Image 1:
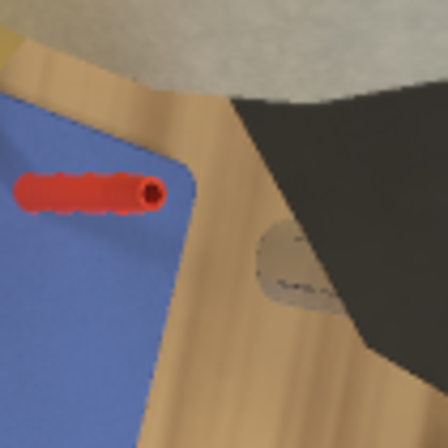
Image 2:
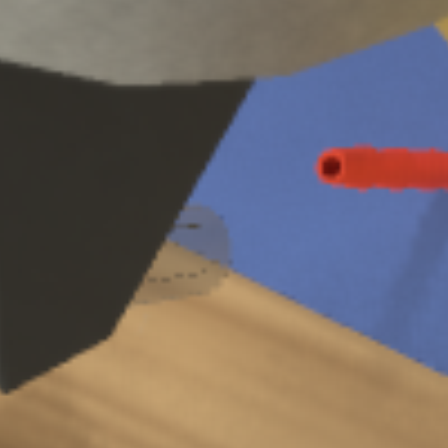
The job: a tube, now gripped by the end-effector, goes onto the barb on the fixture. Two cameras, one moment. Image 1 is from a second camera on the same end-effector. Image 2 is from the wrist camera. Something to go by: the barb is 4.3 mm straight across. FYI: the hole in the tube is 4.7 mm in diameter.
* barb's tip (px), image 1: [152, 194]
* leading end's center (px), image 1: [287, 261]
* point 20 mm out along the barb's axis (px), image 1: [260, 195]
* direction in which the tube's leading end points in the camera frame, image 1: [-0.69, -0.25, 0.68]
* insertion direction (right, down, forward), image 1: [-0.63, -0.19, 0.75]
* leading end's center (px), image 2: [198, 249]
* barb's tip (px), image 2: [331, 166]
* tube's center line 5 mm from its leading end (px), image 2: [164, 254]
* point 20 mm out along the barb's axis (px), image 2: [214, 162]
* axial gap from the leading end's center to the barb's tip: 12.2 mm
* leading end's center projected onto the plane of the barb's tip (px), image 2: [268, 247]
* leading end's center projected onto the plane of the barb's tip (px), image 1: [222, 258]
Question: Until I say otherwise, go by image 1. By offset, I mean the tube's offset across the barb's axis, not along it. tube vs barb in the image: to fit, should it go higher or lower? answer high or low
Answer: high
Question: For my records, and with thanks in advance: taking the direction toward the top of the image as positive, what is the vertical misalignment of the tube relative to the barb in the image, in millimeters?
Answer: -6.2 mm
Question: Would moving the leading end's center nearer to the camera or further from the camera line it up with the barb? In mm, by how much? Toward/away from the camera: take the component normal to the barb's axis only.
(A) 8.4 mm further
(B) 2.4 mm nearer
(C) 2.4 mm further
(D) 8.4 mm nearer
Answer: D
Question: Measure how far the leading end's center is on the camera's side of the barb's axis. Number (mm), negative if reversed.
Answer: -8.4
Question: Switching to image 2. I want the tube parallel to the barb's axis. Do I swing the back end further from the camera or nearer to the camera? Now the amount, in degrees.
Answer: nearer, 5 degrees
